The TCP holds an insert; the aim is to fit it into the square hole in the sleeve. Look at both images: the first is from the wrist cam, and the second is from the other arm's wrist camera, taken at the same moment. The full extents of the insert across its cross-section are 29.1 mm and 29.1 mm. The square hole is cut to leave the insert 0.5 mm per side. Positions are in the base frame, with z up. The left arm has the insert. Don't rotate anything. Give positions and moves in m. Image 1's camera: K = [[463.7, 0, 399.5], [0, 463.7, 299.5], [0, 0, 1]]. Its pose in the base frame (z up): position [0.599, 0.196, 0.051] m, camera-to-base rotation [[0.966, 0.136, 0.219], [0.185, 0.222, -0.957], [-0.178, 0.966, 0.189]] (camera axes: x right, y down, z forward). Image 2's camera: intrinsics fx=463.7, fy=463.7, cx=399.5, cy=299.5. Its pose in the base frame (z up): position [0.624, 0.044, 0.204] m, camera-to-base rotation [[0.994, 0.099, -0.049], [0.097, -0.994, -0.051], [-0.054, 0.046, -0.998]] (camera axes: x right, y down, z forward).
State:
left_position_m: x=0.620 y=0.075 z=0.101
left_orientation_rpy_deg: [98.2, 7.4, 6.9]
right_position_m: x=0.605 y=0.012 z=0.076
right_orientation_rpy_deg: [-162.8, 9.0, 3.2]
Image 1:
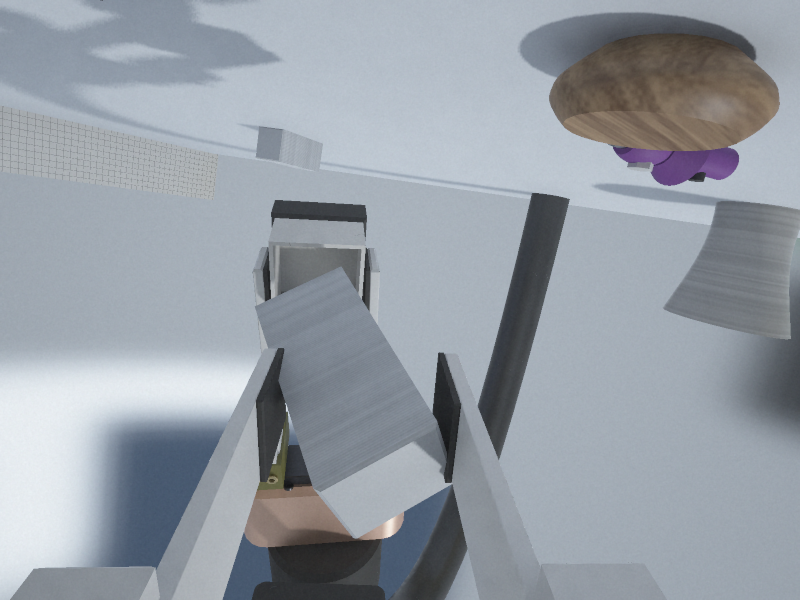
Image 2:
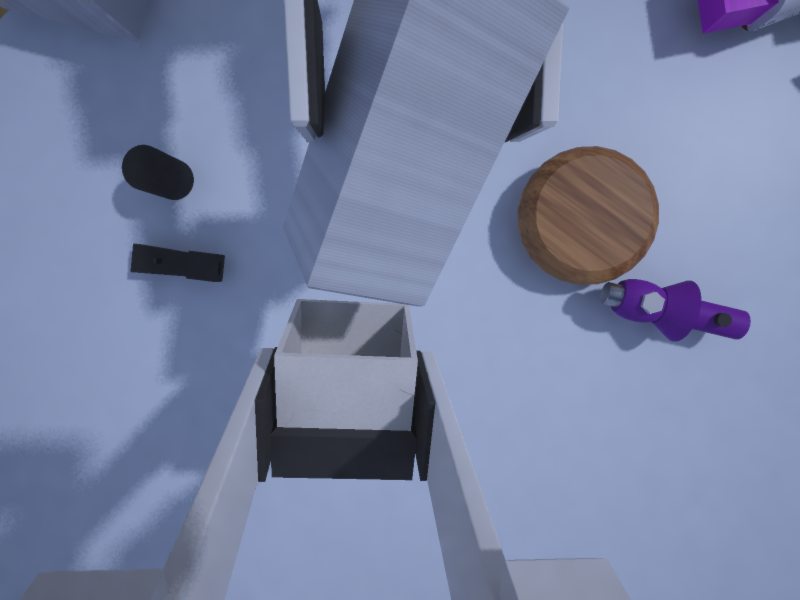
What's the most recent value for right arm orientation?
[-162.8, 9.0, 3.2]
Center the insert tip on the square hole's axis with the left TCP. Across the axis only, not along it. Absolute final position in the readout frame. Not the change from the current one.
x=0.620 y=0.076 z=0.099
